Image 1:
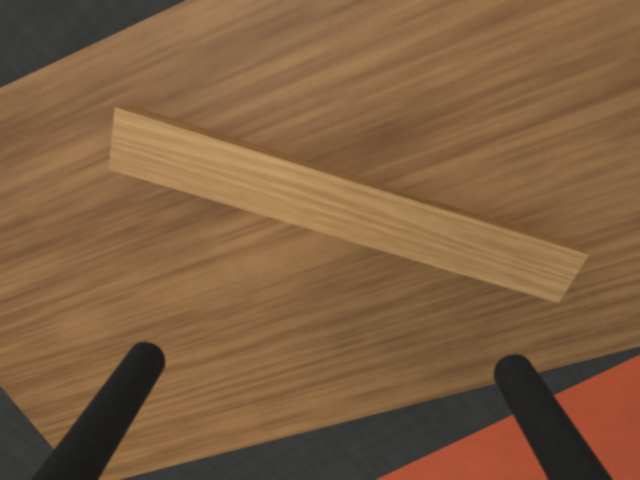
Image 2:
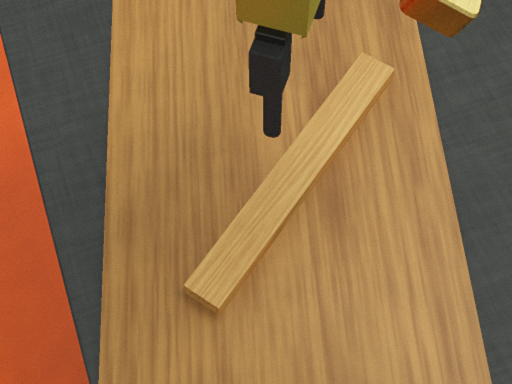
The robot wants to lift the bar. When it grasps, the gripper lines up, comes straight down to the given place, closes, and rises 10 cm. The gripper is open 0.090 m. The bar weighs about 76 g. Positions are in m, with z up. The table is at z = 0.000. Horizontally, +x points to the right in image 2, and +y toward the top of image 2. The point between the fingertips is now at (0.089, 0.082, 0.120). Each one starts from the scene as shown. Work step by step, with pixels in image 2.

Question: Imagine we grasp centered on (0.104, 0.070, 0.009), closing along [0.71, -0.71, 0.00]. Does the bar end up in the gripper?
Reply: Open fingertips: (268, 136) and (352, 207)
Their height above the table: 0.009 m
Way in: clear.
The fingers overlap it by 0.007 m from their tips.
Width at the pads: 0.031 m
Once gripped, the pads press on it about 10° from head-on.
Weight: about 76 g
Center of mass: (296, 173), 0.009 m horizontally from the middle of where it's gripped
The pads can hold that.
Answer: Yes.

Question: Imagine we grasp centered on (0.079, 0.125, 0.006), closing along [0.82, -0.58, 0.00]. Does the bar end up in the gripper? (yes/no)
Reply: Open fingertips: (231, 88) and (322, 141)
Their height above the table: 0.006 m
Way in: a finger hits the bar at (324, 140).
Answer: no
